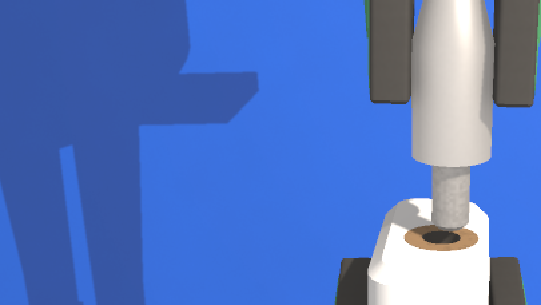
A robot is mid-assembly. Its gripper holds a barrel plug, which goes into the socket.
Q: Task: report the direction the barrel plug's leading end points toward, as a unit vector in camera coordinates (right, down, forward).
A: [-0.02, 0.92, 0.40]
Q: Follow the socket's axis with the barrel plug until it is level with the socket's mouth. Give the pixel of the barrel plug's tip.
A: (449, 239)
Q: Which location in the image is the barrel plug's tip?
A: (450, 226)
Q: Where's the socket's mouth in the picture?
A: (441, 237)
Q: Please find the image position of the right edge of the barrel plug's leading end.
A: (463, 226)
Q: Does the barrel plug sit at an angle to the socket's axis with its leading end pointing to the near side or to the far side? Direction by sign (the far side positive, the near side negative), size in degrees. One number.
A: 2
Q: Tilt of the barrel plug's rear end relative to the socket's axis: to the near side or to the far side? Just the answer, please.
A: near side
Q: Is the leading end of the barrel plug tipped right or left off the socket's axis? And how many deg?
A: 1° right
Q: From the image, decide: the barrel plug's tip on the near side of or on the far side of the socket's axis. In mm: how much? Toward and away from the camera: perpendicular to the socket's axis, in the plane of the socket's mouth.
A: 0 mm
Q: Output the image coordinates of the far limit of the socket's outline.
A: (441, 231)
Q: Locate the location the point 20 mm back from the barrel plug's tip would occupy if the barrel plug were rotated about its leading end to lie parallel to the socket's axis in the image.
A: (454, 91)
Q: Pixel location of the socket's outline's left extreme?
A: (422, 237)
